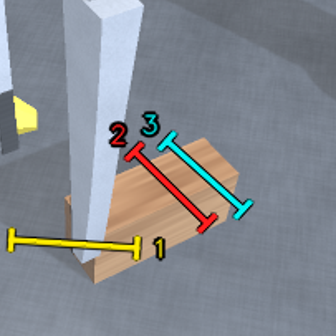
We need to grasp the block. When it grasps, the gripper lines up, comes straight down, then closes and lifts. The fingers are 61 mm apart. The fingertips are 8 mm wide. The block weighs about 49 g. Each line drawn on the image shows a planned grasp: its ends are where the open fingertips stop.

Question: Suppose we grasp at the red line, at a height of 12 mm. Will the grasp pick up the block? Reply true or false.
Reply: true
